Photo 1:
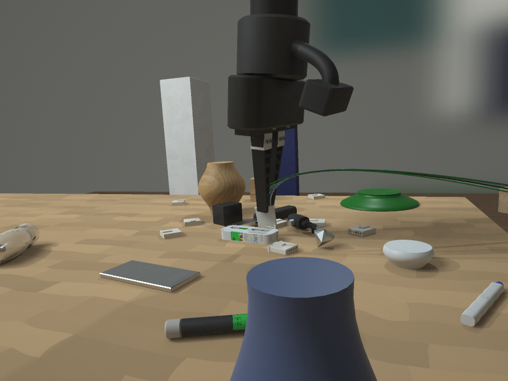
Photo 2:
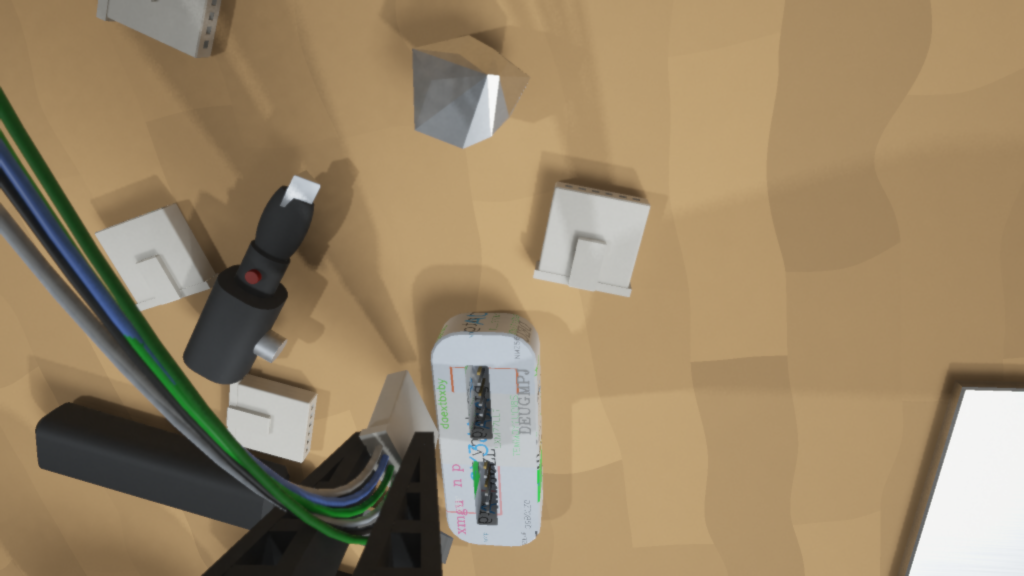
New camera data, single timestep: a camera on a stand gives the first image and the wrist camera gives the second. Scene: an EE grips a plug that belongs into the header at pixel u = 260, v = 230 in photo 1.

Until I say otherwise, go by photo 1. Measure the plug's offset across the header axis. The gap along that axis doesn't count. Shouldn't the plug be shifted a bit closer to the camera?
Yes
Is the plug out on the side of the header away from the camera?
Yes
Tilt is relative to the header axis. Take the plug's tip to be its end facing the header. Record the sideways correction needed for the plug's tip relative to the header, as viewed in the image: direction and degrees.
Left, 7°
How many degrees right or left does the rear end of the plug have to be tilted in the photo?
7° right.
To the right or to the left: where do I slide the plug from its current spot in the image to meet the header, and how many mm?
To the left, 7.9 mm
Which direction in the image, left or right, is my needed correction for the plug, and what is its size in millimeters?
Left, 7.9 mm
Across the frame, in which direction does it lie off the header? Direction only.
right
